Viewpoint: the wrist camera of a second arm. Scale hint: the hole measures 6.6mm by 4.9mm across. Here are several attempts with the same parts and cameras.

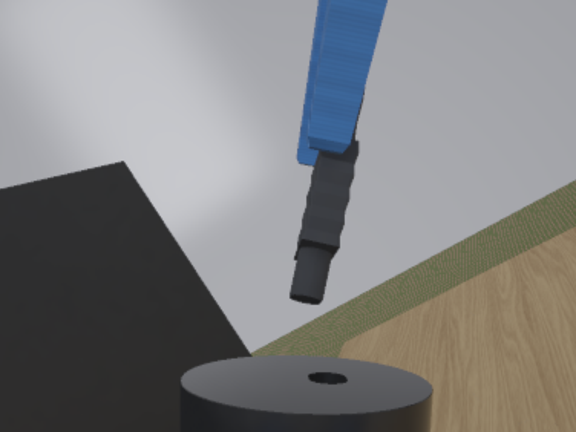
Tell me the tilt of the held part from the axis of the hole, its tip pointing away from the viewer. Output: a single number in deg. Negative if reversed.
-16
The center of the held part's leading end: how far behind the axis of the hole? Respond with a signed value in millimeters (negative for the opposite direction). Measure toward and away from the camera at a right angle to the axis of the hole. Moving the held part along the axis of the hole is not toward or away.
-0.5
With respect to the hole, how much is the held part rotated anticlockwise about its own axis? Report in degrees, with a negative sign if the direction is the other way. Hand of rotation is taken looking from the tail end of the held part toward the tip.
0

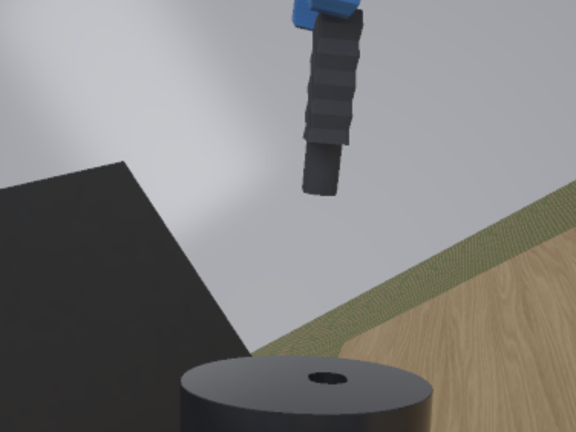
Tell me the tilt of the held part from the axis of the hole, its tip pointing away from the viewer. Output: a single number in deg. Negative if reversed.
10
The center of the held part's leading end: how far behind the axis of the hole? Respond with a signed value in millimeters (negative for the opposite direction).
-0.8
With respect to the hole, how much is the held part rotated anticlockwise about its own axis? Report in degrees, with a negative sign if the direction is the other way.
-1

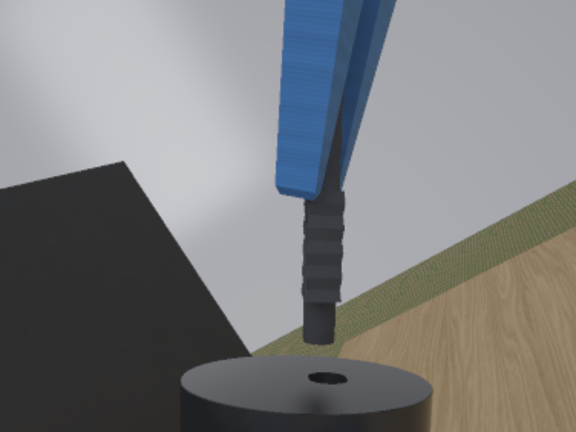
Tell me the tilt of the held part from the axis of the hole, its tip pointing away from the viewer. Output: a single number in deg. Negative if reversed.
2
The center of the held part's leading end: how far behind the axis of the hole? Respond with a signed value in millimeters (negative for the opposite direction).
4.1
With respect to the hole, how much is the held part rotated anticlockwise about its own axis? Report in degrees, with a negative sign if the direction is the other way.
-2

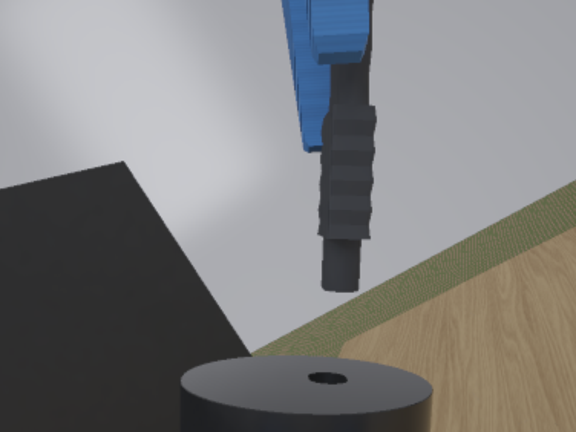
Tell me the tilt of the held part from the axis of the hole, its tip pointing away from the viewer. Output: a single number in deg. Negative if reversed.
2
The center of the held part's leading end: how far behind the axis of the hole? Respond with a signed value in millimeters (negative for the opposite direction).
-5.9
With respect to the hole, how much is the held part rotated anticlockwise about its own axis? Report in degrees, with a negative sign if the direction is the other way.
0

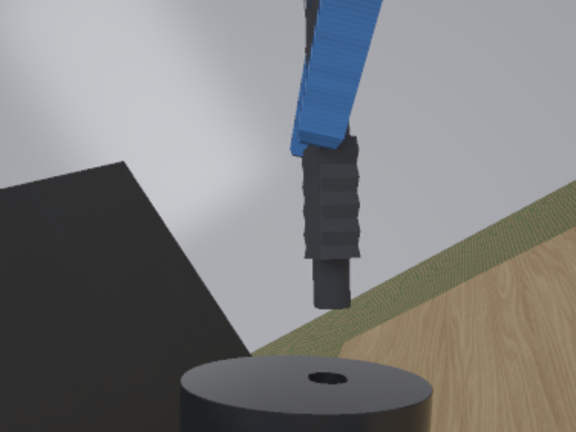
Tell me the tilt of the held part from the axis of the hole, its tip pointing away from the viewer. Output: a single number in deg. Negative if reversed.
-1
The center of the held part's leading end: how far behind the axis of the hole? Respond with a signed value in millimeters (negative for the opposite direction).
-1.9
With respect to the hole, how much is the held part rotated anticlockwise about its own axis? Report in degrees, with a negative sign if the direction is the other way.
6

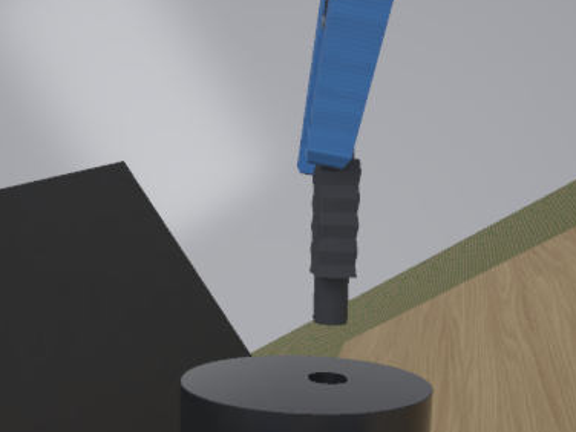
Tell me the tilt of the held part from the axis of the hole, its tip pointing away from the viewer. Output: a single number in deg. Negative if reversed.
0
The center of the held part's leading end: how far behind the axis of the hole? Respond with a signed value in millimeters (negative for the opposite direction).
0.0
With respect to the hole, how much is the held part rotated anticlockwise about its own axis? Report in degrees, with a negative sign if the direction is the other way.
0

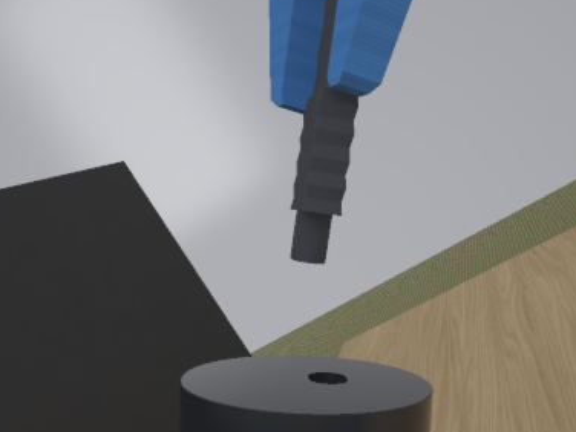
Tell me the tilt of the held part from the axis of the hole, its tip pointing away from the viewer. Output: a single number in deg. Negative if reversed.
2
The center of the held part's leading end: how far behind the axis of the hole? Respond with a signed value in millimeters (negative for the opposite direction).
-0.6
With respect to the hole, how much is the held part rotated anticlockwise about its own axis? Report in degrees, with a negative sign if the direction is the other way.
5

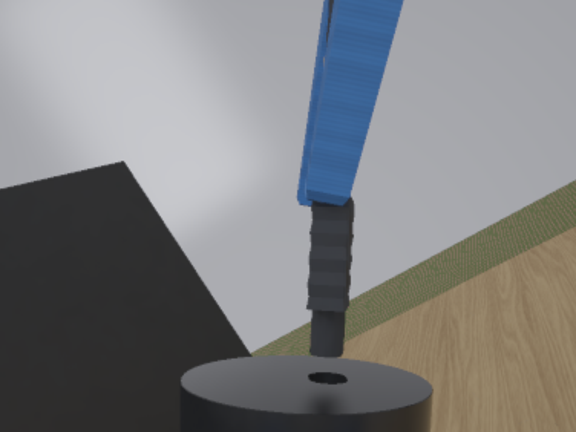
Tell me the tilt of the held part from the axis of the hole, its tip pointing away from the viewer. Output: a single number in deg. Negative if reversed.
-2
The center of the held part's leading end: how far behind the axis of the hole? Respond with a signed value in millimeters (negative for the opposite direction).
0.0
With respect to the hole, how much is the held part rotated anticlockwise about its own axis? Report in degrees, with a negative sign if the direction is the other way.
-11
